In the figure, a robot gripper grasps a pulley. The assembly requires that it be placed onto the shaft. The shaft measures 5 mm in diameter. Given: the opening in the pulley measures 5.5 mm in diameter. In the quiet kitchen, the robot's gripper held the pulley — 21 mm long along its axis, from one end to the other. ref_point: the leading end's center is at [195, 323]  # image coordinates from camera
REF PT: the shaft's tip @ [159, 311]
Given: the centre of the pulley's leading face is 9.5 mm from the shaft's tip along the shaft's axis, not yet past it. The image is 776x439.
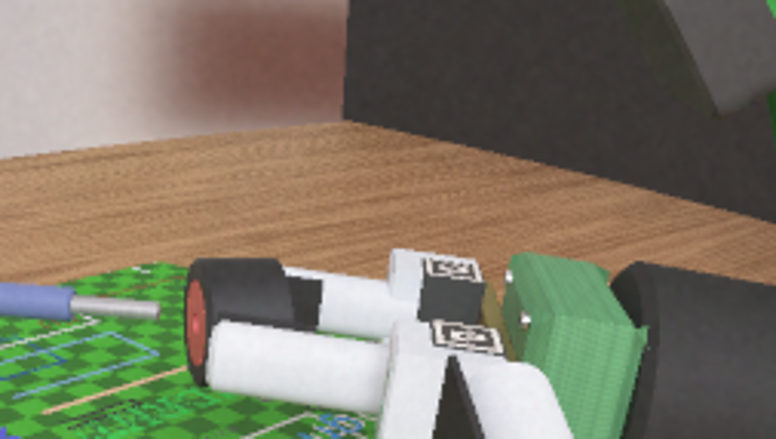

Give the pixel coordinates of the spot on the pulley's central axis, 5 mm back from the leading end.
[214, 322]

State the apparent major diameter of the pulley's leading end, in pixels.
129

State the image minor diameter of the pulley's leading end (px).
28

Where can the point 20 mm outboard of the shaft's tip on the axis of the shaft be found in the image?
[237, 318]

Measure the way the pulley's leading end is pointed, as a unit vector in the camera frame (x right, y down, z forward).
[-0.98, 0.03, -0.21]

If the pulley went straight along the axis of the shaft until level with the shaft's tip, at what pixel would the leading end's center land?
[159, 320]

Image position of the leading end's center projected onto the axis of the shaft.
[195, 314]

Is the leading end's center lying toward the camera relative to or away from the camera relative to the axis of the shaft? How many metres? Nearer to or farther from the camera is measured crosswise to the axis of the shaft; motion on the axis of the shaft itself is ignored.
Unclear from this view: somewhere between 0.0090 m toward and 0.0090 m away. I'd look again from closer, or from another side.

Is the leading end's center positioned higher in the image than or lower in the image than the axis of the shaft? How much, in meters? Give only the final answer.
0.0021 m lower

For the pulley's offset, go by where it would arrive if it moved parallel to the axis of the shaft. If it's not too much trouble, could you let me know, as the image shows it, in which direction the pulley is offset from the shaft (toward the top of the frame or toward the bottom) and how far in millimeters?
Toward the bottom of the frame, 2.1 mm

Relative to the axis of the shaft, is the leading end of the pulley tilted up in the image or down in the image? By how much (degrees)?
6° down

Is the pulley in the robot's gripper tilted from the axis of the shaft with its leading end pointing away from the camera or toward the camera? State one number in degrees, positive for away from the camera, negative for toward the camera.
-21

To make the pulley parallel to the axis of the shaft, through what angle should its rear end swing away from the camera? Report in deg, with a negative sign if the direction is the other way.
-21
